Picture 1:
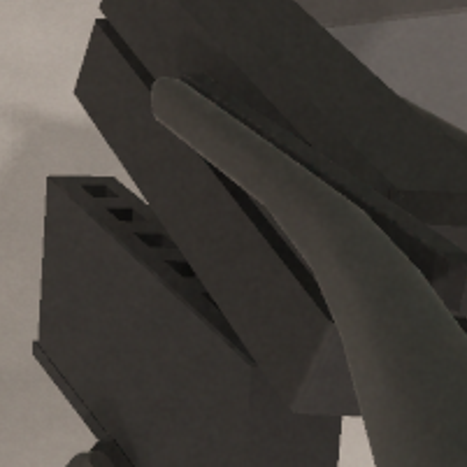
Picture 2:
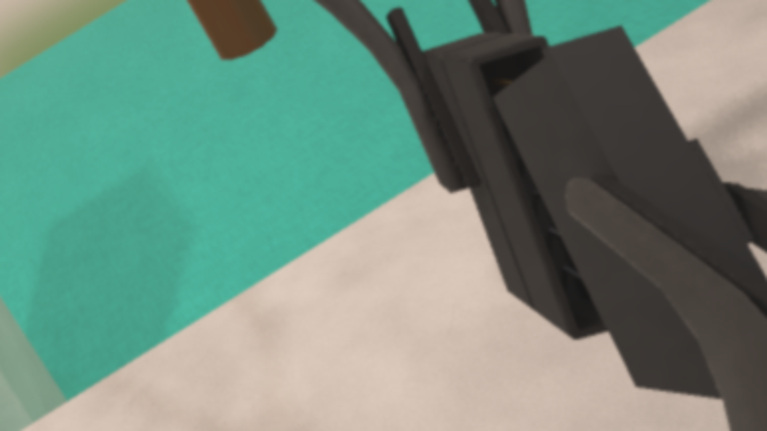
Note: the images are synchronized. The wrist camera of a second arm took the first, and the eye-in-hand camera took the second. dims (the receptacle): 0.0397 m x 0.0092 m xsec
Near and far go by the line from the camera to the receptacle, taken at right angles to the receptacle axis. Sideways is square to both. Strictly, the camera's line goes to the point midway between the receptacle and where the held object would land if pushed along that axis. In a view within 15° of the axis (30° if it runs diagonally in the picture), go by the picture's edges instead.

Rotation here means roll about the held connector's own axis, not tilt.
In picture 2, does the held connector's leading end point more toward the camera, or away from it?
away
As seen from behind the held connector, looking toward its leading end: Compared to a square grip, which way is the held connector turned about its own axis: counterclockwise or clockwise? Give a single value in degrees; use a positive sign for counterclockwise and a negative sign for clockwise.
18
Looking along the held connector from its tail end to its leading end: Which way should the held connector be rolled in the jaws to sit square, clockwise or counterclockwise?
clockwise
